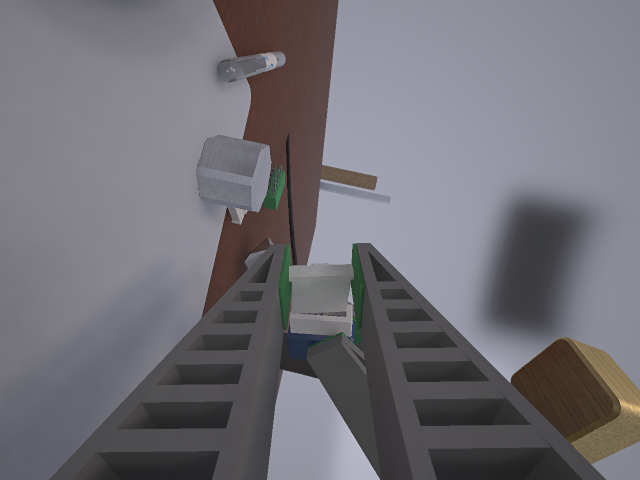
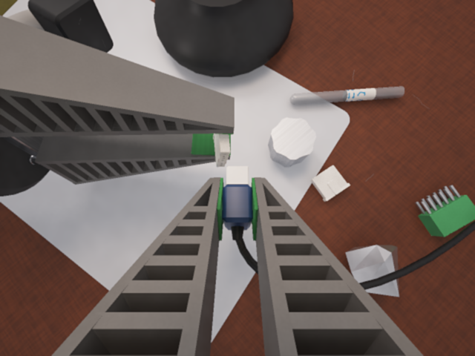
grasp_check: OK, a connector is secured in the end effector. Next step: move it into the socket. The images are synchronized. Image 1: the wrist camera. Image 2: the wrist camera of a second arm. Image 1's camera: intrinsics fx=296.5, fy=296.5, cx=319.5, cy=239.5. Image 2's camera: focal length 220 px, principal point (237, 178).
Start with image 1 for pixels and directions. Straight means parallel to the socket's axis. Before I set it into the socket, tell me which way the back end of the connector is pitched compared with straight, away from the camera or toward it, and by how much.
Toward the camera by 6°

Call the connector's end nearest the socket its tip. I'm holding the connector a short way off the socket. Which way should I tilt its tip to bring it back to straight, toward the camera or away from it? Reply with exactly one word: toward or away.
toward

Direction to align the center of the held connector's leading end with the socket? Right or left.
Right

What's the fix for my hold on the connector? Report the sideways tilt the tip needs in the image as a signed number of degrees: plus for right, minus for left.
3°

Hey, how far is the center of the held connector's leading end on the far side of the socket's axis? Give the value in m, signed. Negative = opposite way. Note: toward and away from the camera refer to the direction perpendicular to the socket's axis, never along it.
-0.0077

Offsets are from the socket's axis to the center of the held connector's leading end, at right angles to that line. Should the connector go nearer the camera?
No

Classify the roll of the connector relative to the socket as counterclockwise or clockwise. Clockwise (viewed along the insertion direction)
Counterclockwise

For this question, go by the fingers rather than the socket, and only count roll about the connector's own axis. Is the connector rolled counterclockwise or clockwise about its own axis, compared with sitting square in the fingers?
Counterclockwise

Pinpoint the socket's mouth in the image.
(321, 310)

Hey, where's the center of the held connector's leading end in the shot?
(318, 307)

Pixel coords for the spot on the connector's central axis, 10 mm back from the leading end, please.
(320, 289)

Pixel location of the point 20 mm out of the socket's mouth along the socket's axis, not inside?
(321, 272)

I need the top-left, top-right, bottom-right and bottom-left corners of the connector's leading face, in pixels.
(291, 303), (344, 301), (346, 311), (291, 314)

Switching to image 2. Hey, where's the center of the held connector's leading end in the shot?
(222, 160)

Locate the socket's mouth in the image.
(237, 176)

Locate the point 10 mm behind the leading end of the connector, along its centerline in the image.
(221, 143)

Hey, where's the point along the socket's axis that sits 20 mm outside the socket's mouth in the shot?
(237, 141)

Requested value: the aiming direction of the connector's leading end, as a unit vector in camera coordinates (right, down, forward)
[0.10, 0.95, -0.29]

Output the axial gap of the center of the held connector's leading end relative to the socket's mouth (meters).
0.0091

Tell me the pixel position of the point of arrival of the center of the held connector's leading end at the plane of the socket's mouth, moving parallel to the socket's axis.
(222, 176)

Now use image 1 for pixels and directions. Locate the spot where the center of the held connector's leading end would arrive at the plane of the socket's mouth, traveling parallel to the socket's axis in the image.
(318, 324)
